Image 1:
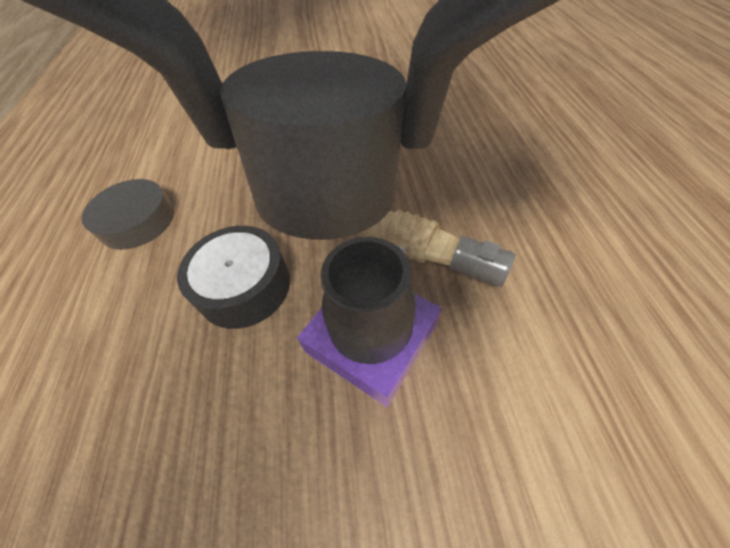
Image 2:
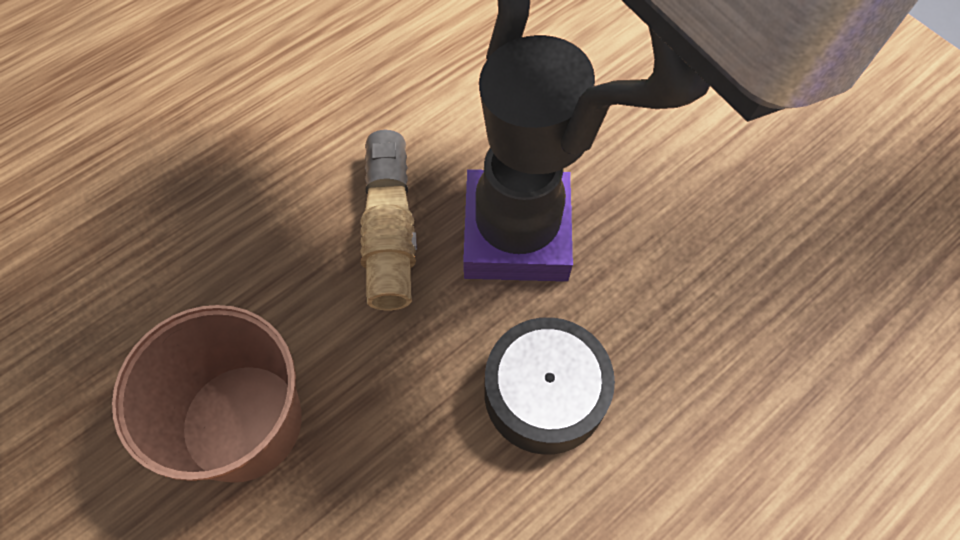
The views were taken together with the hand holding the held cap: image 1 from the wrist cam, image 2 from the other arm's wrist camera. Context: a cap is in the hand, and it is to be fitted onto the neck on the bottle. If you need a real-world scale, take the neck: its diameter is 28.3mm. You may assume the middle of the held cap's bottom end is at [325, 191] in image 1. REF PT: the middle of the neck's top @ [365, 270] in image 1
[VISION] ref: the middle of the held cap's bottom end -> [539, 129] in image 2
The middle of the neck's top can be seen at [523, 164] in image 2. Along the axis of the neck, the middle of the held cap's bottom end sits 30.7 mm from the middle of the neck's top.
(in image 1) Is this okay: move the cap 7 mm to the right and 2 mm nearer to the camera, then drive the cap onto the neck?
No. Swing the cap's top 4° to the left and 5° nearer to the camera, pivoting on its leading end. Then make that move, and guide it straight on.
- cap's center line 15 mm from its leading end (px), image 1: [319, 129]
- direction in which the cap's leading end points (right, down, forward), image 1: [0.00, 0.64, 0.77]
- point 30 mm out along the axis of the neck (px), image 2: [529, 111]
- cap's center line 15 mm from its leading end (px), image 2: [537, 99]
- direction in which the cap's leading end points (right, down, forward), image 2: [0.10, 0.43, 0.90]
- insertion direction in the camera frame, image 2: [-0.01, 0.43, 0.90]
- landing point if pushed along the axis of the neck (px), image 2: [532, 182]
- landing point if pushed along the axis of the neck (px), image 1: [340, 267]
